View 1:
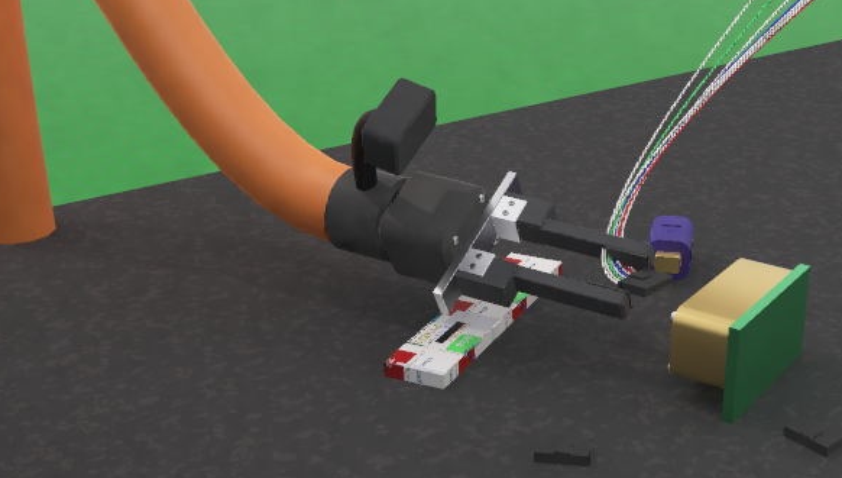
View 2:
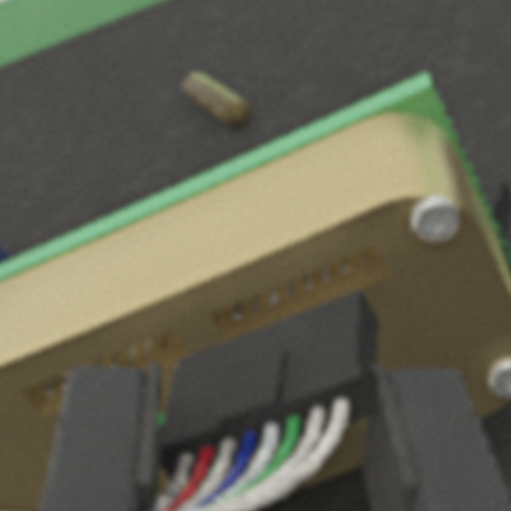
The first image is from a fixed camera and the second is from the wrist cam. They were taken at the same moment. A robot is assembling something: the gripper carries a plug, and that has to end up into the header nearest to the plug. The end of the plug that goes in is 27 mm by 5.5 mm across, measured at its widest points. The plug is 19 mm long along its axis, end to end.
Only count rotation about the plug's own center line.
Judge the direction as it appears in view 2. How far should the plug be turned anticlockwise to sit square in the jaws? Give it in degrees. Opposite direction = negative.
-32
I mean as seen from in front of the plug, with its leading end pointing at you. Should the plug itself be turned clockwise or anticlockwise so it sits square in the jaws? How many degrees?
Anticlockwise, 32°
